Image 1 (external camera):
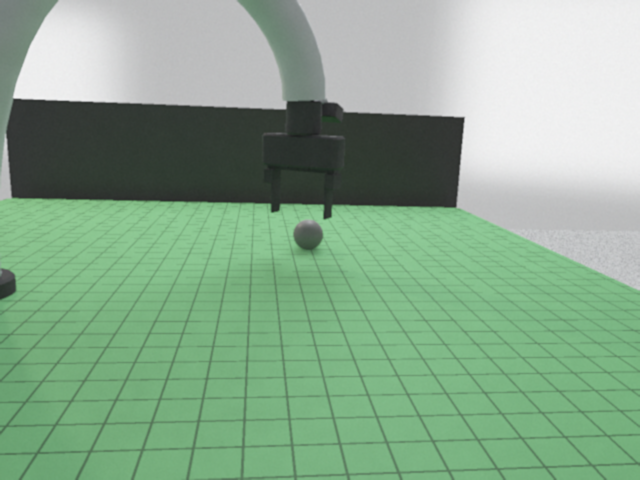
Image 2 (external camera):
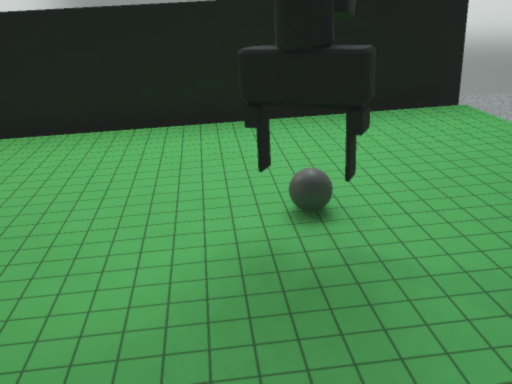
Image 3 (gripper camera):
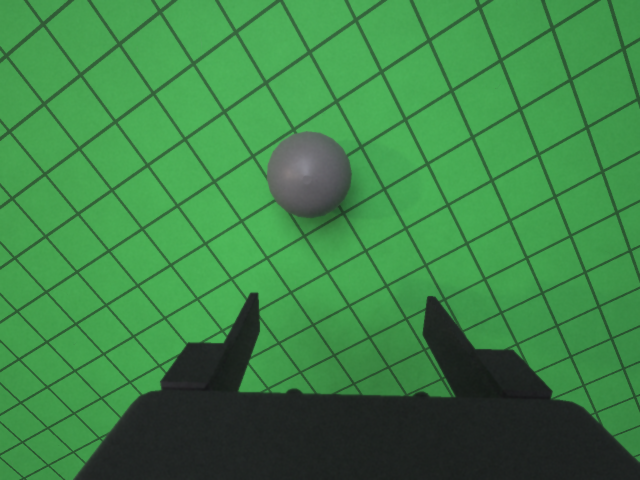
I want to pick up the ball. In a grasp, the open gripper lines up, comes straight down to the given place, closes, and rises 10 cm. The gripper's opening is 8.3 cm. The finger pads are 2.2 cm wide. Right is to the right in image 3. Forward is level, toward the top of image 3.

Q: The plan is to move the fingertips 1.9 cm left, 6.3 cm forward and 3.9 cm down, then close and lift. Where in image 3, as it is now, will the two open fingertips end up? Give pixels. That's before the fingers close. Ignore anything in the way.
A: [234, 179] and [379, 181]

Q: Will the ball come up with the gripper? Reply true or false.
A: true

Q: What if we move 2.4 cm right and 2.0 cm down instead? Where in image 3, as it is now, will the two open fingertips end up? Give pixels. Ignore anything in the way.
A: [309, 294] and [455, 297]

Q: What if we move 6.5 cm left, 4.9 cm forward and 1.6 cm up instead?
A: [89, 224] and [289, 228]
